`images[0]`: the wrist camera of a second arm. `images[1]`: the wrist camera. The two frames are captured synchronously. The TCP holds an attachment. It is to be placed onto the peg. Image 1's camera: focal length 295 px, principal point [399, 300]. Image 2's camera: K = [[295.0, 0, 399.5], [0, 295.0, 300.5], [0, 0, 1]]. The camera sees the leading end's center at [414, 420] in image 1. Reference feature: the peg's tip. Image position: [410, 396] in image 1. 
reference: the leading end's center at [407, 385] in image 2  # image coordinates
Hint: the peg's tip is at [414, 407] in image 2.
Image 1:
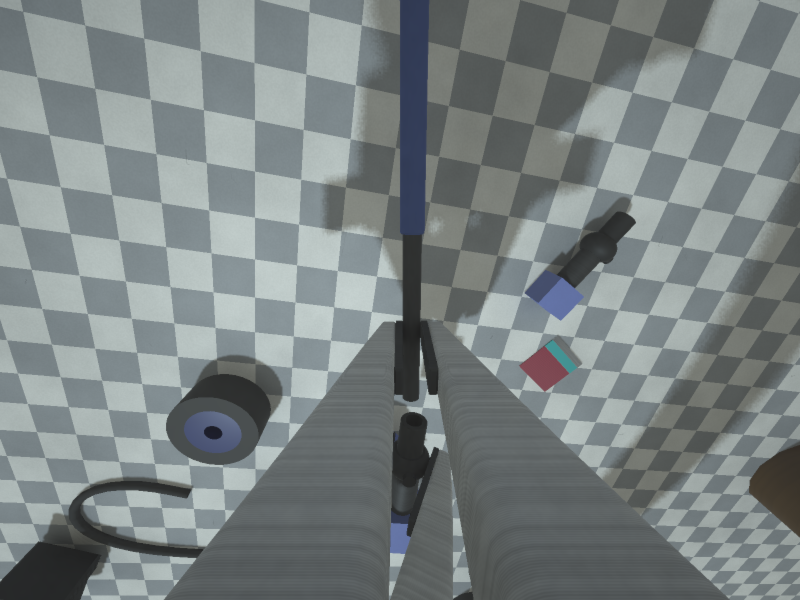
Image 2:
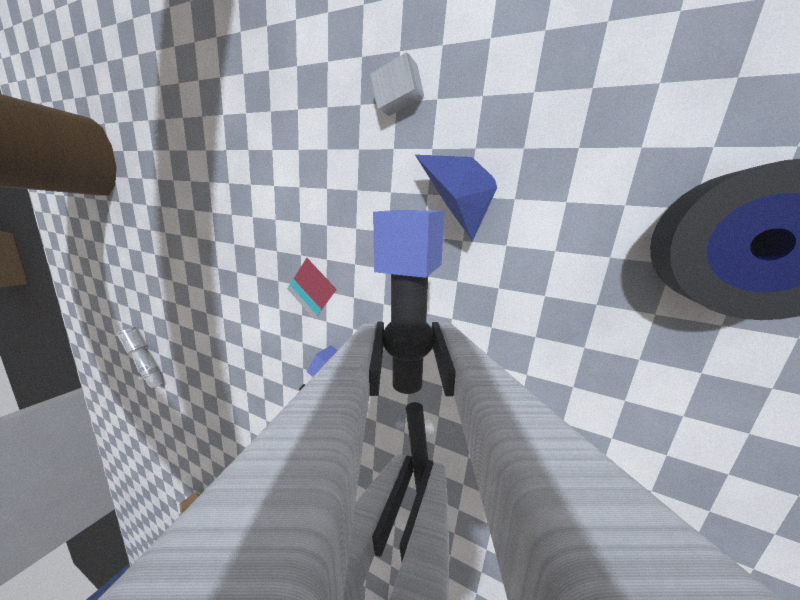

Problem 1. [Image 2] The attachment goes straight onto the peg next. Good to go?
No. Swing the attachment's tail end 7° left, pivoting on its leading end. Move the attachment 1.5 mm right. Then guide it straight on.

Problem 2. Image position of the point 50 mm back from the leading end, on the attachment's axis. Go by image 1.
[399, 515]

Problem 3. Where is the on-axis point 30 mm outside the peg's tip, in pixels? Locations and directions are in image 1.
[410, 461]

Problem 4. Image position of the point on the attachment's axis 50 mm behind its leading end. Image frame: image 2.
[410, 243]

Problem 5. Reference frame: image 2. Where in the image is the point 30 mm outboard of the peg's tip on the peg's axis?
[405, 333]

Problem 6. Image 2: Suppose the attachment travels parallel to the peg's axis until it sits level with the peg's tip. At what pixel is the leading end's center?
[410, 408]

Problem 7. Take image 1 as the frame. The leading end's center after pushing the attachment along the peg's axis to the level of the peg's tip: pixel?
[414, 397]

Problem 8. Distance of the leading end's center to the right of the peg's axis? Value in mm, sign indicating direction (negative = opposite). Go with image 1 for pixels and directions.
1.4

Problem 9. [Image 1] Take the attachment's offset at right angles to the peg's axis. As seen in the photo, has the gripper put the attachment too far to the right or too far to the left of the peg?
It has put it too far to the right.
